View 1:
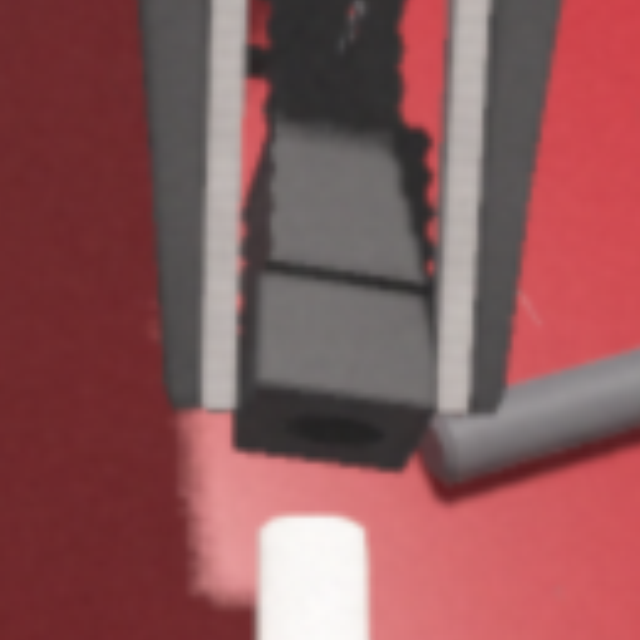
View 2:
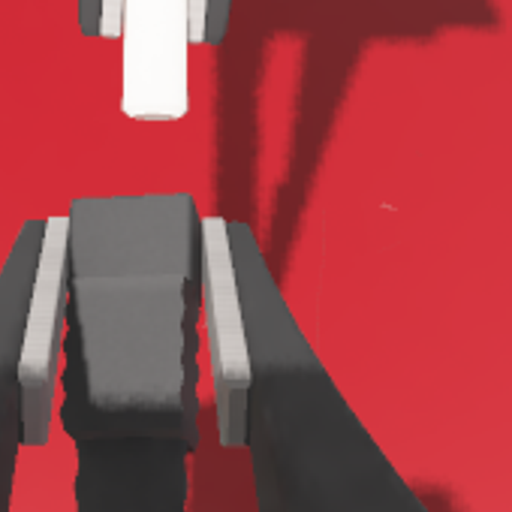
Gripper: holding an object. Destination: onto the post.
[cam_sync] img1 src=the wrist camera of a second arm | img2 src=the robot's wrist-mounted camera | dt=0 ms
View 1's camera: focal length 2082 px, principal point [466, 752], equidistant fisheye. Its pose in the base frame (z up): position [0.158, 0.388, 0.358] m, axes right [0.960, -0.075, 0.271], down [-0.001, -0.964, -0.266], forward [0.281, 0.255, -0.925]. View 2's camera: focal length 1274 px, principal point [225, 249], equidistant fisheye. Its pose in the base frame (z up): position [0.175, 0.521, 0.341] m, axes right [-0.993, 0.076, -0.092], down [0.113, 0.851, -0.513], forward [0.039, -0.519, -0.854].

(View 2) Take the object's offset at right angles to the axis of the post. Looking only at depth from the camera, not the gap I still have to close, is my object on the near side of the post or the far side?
It's on the far side.
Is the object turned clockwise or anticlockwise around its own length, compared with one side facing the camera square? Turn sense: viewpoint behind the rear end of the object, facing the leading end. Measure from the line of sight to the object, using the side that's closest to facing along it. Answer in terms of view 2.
anticlockwise
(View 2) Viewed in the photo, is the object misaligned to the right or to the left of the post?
Left
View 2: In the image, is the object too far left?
Yes
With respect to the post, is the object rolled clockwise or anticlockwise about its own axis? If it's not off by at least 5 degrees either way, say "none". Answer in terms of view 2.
anticlockwise
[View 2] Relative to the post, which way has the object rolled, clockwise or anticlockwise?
anticlockwise
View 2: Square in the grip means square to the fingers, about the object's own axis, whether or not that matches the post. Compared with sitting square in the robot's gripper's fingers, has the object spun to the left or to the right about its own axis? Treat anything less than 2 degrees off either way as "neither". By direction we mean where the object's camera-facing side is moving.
left
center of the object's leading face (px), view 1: [332, 430]
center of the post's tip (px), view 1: [311, 522]
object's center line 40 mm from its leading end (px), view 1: [335, 27]
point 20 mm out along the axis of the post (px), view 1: [310, 284]
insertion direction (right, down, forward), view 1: [0.05, 0.90, -0.43]
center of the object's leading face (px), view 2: [137, 211]
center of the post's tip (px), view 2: [154, 116]
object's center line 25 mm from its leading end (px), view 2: [131, 440]
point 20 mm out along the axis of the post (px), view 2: [153, 292]
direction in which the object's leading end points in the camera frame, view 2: [0.00, -0.93, 0.37]
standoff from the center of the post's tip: 10 mm
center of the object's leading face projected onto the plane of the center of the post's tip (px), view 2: [138, 130]
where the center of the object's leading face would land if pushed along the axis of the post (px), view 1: [334, 549]
